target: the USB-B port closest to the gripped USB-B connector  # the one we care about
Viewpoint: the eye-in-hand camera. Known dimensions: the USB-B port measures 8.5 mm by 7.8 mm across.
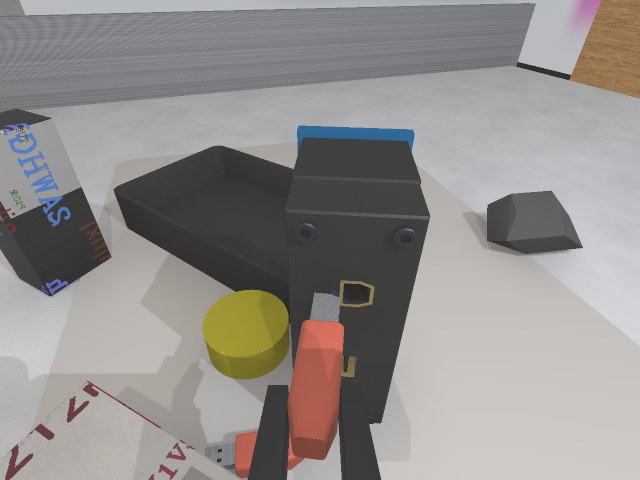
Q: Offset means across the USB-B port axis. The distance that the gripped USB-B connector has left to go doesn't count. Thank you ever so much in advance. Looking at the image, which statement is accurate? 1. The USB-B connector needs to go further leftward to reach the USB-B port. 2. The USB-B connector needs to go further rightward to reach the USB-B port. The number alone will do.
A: 2
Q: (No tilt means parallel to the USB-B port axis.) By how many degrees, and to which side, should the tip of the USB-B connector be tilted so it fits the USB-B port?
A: 2° to the left
